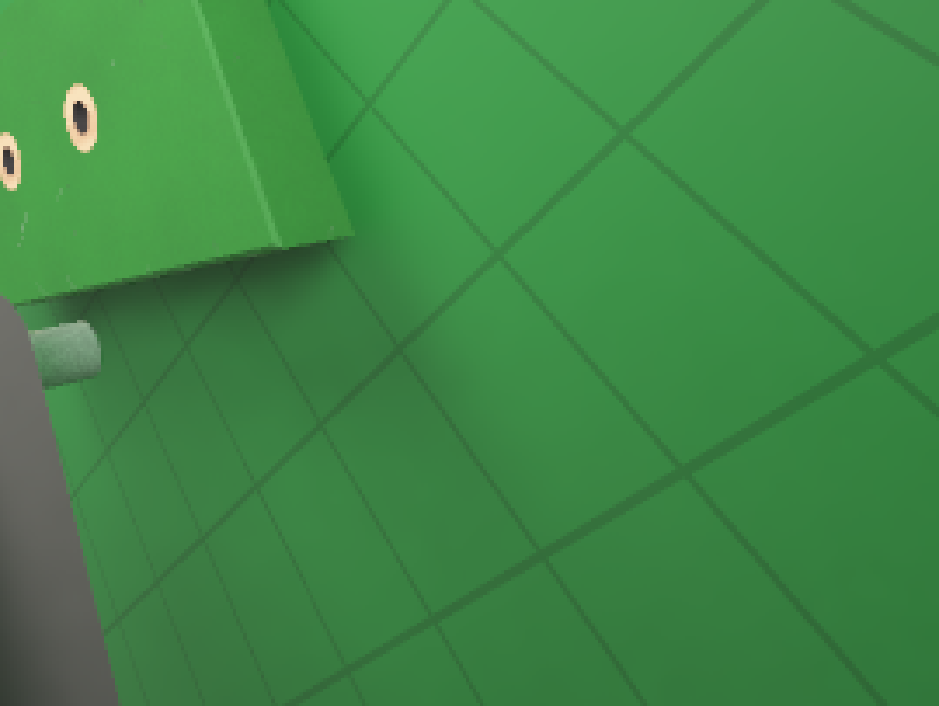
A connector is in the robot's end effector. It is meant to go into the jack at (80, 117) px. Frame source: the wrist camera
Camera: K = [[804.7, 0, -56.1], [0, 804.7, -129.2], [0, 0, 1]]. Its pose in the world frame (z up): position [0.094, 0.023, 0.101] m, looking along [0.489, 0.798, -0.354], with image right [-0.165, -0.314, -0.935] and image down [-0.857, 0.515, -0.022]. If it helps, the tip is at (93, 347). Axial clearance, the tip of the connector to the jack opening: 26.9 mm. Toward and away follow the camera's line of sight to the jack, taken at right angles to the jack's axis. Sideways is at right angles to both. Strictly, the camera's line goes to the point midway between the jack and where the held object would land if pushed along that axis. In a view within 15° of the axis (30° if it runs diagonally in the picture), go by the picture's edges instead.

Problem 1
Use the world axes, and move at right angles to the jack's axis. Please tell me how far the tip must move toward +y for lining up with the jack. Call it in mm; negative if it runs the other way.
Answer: 37.0
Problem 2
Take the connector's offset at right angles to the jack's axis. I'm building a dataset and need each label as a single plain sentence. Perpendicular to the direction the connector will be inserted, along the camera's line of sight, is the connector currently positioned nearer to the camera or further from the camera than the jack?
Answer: It is positioned nearer to the camera.
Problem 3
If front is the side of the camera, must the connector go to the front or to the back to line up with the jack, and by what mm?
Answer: To the back, 40.4 mm.
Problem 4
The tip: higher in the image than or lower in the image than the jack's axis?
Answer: Lower
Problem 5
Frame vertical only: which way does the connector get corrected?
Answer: Toward the top
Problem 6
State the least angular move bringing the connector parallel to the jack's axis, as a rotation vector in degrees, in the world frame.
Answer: [-4, 0, 0]
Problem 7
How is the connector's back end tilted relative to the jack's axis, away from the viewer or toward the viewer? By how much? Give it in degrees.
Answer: Hard to tell from this view: somewhere between 22 deg toward and 9 deg away. A closer look or another angle would help.
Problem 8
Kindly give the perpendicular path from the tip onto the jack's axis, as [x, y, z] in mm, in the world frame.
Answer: [33.4, 37.0, 0.0]
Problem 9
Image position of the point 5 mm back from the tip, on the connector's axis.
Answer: (55, 356)
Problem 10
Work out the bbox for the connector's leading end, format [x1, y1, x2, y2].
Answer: [83, 328, 103, 367]
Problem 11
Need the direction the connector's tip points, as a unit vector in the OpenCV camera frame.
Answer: [0.91, 0.05, 0.41]
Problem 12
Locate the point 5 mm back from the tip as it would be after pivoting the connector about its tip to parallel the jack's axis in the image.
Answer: (53, 356)
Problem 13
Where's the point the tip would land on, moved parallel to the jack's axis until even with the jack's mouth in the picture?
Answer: (280, 307)
